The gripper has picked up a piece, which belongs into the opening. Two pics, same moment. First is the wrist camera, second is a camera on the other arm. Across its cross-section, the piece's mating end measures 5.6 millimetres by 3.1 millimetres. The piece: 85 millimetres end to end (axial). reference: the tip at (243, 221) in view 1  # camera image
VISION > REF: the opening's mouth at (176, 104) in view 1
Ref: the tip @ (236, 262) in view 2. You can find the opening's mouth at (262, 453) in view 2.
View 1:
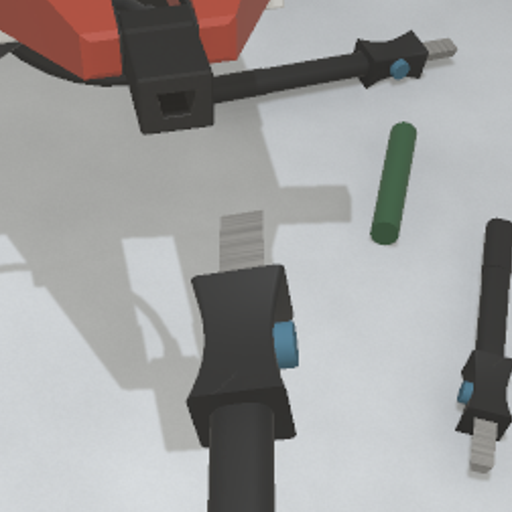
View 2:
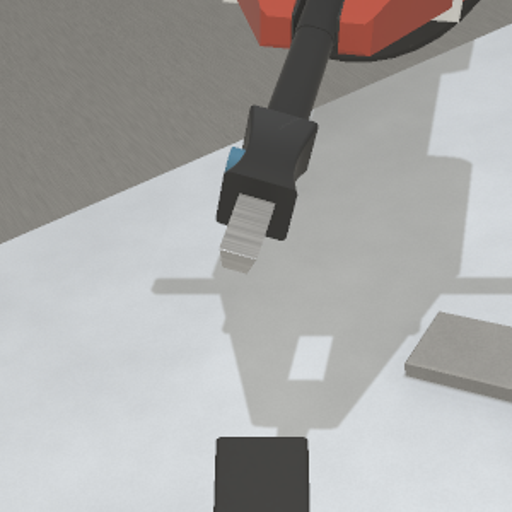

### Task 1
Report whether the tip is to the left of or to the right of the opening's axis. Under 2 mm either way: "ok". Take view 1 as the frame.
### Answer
Right

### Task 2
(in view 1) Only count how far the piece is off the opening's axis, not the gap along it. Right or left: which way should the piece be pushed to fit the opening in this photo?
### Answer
It should be pushed to the left.

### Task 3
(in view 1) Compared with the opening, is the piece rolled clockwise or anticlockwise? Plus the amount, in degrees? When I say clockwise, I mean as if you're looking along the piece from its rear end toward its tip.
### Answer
Anticlockwise, 10 deg

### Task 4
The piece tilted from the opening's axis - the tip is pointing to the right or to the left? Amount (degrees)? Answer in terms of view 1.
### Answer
Right, 13 deg

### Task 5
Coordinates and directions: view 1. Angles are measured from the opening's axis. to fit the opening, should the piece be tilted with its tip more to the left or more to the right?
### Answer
left

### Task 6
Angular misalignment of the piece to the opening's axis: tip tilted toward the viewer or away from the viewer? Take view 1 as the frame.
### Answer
Toward

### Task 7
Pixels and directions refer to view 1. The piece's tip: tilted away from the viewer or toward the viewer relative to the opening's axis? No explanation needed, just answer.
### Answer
Toward
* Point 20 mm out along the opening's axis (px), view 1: (199, 176)
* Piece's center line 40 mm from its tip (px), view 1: (241, 470)
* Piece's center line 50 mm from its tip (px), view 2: (297, 85)
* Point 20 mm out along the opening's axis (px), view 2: (262, 330)
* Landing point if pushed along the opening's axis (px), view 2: (231, 452)
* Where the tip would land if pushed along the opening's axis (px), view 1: (201, 99)
